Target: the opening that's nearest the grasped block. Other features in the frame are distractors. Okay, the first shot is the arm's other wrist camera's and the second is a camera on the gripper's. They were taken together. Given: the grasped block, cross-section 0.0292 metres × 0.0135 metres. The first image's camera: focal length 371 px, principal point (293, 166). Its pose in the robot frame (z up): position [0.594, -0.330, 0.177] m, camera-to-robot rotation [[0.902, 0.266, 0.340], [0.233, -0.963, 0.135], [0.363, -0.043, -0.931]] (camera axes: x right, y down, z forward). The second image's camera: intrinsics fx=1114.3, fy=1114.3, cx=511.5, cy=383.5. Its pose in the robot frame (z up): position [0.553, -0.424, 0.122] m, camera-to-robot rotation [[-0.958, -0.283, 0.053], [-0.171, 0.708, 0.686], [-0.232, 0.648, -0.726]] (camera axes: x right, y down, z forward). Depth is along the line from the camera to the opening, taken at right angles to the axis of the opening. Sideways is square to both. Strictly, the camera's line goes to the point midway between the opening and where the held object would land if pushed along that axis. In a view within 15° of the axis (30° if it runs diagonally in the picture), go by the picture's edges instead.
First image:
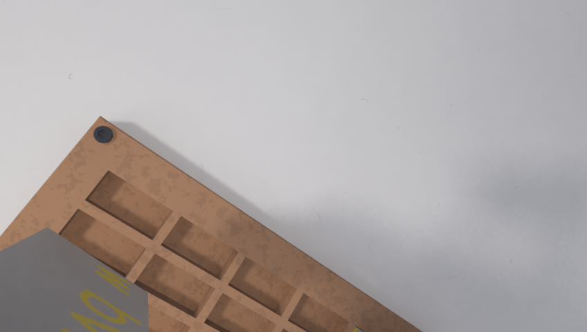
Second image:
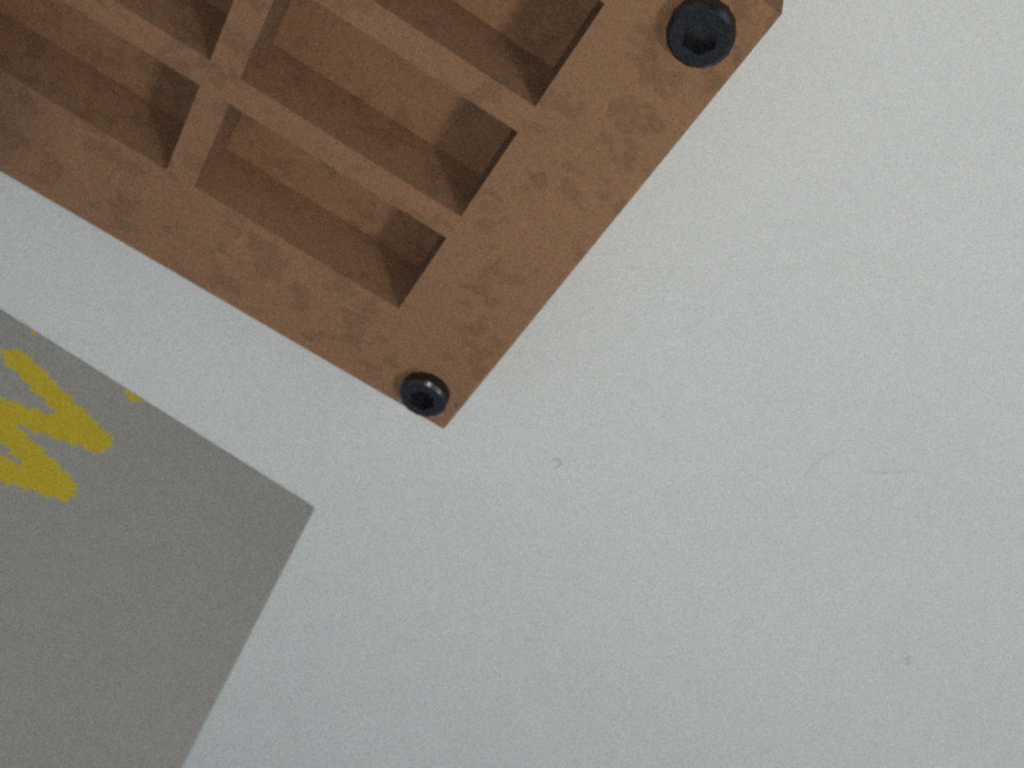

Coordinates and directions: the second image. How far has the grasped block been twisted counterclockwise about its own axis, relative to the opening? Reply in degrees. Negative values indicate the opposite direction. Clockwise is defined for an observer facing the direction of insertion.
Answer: -4
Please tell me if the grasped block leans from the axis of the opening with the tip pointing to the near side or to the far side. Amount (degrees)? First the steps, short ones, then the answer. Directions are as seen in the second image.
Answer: If it were straight, the grasped block would be seen about 55° from end-on
It's seen about 55° from end-on
Its back end leans 55 - 55 = 0°
Final answer: 0°
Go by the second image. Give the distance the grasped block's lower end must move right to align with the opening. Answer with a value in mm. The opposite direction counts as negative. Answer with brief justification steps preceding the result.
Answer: Tip at (115, 444), opening at (376, 105)
Gap along the axis ≈ 57.1 mm
Pushed straight in, it lands at (363, 96)
Its miss has a component of 15.5 px left
Scale that way ≈ 9.12 px/mm
Offset = 15.5 / 9.12 = 1.7 mm
Final answer: +1.7
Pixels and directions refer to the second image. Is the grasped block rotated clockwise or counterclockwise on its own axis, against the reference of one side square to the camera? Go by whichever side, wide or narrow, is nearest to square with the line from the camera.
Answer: counterclockwise
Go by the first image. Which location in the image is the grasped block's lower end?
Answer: (80, 283)
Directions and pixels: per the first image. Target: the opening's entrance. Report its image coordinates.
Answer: (101, 244)
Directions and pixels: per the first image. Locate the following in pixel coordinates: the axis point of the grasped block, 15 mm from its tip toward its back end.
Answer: (68, 303)
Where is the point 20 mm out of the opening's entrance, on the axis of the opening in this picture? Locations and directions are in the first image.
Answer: (94, 253)
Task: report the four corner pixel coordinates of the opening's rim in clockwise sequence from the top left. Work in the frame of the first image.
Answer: (78, 208), (146, 248), (124, 279), (53, 240)
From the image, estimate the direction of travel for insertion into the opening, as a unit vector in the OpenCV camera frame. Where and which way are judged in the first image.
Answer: [-0.36, 0.04, 0.93]
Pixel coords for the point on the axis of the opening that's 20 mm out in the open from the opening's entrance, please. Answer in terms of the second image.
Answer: (312, 198)
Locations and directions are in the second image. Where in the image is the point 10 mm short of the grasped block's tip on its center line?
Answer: (43, 541)
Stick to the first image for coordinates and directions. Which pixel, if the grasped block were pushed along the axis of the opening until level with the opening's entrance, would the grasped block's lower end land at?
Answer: (105, 246)
